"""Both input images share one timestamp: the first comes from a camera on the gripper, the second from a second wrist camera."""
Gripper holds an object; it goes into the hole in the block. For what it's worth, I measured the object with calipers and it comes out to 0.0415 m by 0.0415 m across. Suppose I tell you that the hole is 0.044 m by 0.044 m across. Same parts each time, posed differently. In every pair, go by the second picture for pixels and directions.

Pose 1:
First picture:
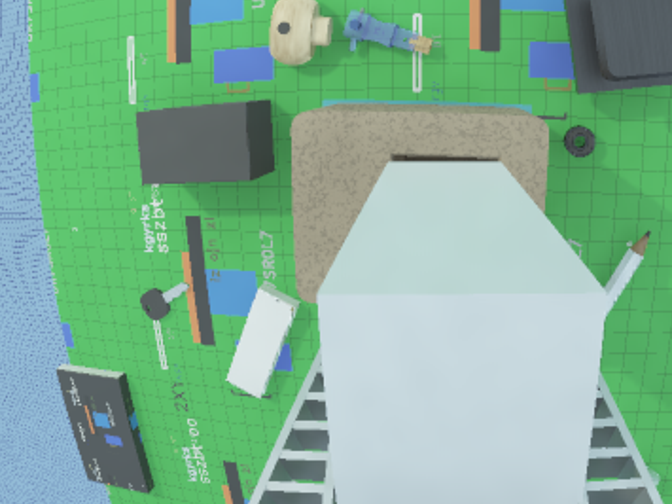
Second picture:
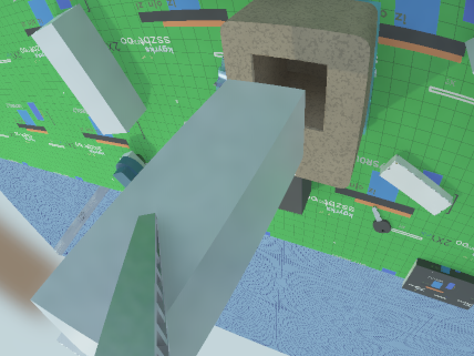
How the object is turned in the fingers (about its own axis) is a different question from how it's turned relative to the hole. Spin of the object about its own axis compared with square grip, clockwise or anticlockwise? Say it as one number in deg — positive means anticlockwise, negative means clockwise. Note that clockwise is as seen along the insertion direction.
-1
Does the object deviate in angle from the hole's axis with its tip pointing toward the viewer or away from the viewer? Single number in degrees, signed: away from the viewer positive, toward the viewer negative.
1
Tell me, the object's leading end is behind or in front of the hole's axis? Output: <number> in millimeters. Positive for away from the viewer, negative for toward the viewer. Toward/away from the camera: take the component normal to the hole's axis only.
1
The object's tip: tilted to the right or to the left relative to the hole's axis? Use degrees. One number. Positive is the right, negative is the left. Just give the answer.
1
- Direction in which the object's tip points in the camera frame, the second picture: [0.52, -0.70, 0.48]

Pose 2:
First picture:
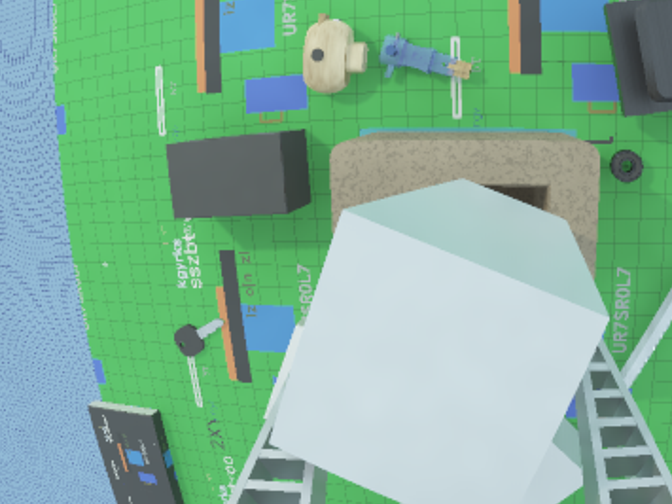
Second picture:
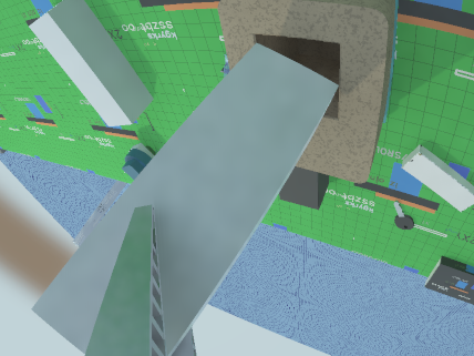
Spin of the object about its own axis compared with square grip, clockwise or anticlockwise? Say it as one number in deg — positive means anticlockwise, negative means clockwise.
-21
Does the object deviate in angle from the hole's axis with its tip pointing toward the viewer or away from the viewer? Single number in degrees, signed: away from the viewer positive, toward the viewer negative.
-7
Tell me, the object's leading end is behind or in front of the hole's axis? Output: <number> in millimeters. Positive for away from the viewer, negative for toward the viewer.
0
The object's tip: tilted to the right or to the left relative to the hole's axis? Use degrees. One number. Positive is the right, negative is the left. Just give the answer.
2
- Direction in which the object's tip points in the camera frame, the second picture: [0.57, -0.76, 0.29]

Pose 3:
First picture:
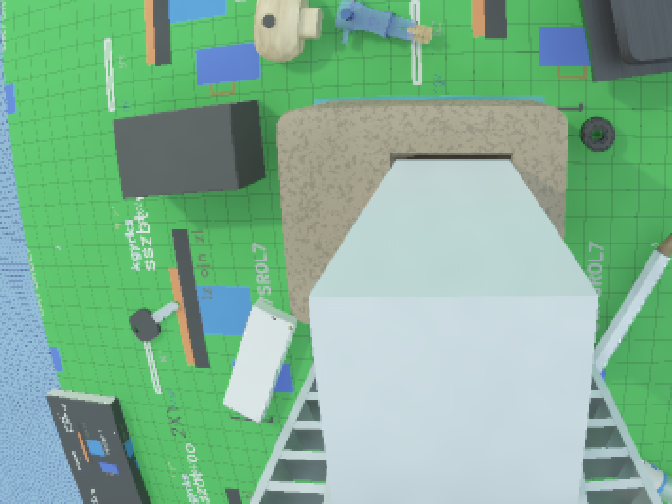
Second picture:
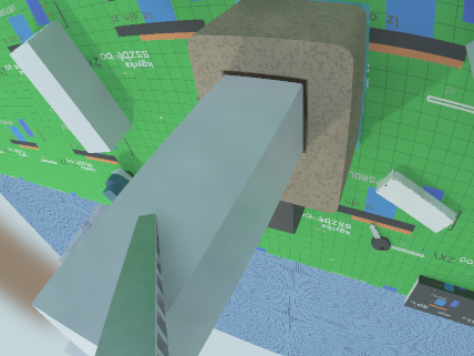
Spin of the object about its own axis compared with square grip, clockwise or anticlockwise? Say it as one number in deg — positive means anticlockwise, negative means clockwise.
0
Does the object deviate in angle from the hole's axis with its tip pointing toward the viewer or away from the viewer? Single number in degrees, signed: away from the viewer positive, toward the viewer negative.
0
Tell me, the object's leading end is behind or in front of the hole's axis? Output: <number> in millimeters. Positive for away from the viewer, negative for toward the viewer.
0
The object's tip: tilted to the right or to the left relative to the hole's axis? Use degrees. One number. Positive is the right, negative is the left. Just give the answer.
0
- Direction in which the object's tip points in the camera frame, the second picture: [0.51, -0.73, 0.47]

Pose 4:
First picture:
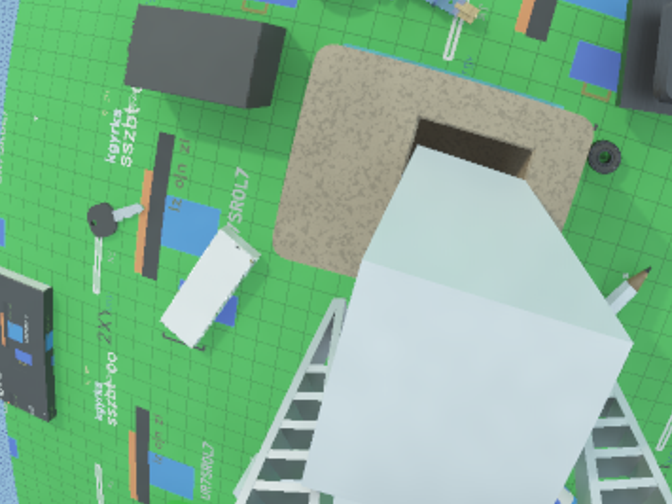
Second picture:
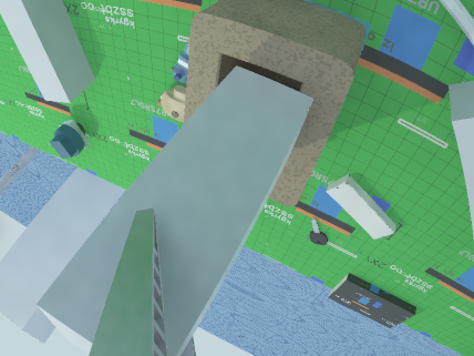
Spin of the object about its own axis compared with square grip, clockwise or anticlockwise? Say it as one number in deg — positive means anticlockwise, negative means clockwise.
-19
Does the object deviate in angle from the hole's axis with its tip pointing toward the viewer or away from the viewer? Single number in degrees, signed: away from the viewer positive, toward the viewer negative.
-2
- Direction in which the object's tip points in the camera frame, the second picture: [0.51, -0.73, 0.47]
